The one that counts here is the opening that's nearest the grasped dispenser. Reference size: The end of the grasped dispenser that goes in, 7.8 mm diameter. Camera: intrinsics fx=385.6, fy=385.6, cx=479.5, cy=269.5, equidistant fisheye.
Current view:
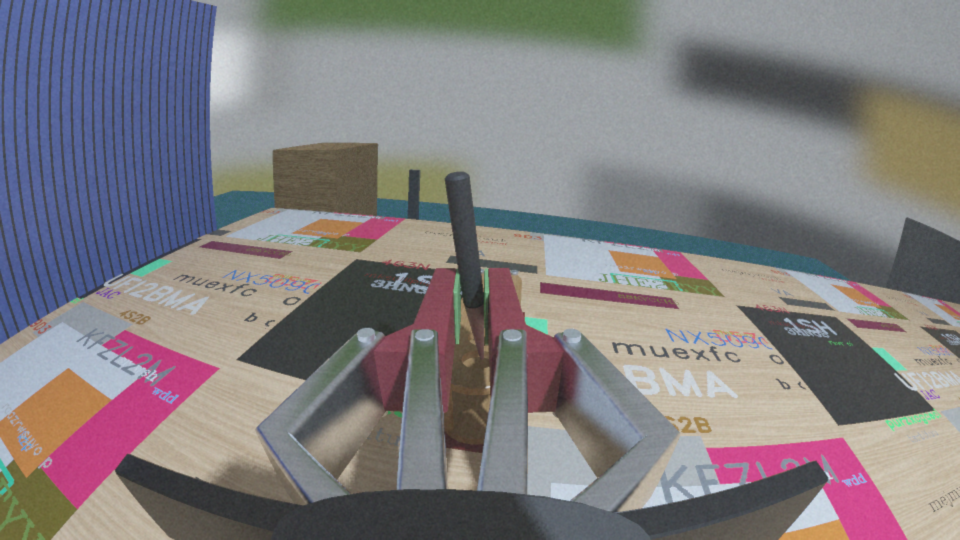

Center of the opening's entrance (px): (478,359)
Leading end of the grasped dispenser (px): (481,358)
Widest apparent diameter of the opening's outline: 33 px
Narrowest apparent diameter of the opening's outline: 19 px
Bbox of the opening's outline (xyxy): [461, 350, 495, 368]
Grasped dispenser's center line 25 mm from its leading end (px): (475,310)
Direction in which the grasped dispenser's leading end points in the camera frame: [0.11, 0.87, 0.48]
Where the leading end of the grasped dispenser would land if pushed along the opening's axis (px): (481,362)
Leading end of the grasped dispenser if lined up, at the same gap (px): (478,355)
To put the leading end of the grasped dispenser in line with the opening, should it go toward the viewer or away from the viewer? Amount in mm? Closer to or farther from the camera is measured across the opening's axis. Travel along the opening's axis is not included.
2.6 mm away
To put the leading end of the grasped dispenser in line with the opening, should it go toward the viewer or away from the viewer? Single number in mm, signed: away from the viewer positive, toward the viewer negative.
2.6
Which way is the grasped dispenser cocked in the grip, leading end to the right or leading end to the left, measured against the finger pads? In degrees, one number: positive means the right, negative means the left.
6
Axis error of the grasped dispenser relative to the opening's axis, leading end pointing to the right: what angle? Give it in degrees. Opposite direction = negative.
6
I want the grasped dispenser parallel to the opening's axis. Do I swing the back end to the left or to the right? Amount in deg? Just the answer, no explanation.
6 degrees right
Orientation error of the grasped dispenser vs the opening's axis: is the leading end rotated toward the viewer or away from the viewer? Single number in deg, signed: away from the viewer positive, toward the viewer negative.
8
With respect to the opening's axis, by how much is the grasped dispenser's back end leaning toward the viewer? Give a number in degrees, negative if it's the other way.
8
